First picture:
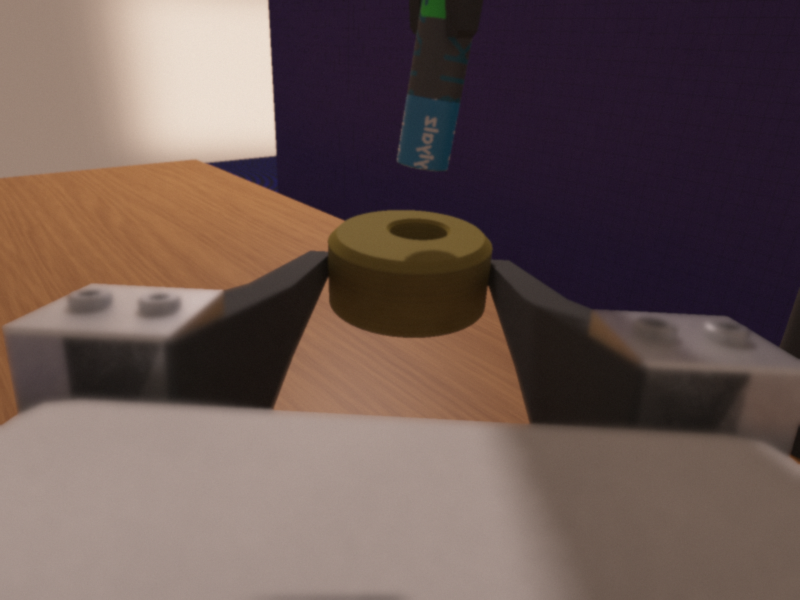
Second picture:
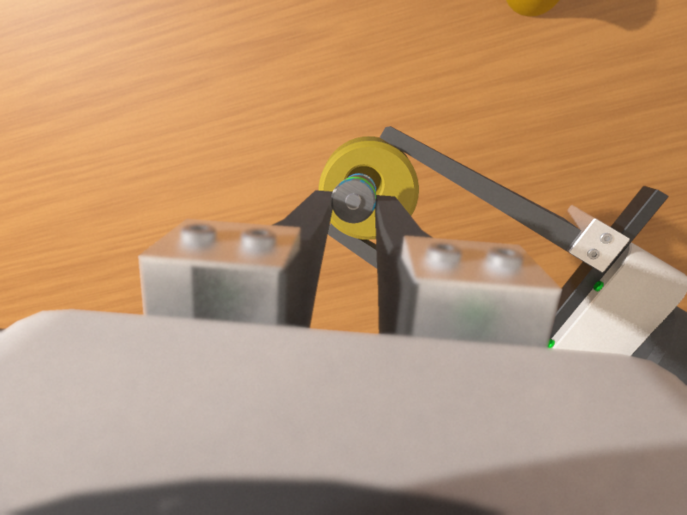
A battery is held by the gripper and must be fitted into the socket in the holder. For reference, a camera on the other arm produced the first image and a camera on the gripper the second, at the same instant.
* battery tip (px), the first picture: [422, 166]
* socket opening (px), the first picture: [418, 228]
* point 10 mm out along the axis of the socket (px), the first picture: [420, 194]
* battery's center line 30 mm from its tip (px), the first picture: [442, 49]
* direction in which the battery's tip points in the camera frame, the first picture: [-0.16, 0.92, 0.36]
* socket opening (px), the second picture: [363, 184]
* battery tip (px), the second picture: [359, 190]
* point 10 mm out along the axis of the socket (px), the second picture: [363, 189]
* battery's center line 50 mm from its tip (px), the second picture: [353, 201]
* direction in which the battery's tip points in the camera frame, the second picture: [0.07, -0.20, 0.98]
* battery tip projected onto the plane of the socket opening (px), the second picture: [359, 182]
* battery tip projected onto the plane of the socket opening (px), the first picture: [418, 226]
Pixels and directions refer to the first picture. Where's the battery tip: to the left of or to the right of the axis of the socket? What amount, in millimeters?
left, 0.1 mm
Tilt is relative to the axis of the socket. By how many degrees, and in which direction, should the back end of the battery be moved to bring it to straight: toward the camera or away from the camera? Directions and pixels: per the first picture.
5.6°, toward the camera
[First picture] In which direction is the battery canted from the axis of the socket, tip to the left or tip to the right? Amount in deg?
left, 6.6°
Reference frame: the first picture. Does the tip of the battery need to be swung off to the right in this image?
Yes.
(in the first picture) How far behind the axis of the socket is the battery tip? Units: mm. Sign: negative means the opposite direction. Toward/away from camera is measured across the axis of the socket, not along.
2.3
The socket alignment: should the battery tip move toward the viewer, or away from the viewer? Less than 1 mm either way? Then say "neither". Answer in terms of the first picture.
toward
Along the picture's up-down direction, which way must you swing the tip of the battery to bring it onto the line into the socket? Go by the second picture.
Upward
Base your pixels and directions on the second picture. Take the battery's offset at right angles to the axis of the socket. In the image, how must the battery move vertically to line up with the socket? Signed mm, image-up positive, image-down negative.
-1.0 mm
